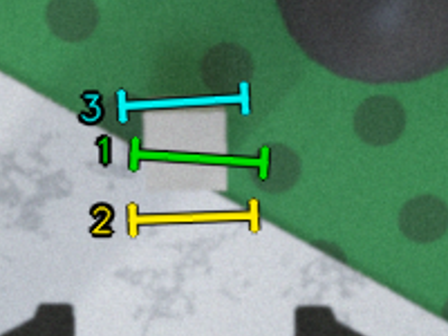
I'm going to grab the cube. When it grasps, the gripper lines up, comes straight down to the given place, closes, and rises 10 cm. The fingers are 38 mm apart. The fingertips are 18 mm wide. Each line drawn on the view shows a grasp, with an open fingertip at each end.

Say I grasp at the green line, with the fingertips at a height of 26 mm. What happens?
The fingers miss it, and close on air.
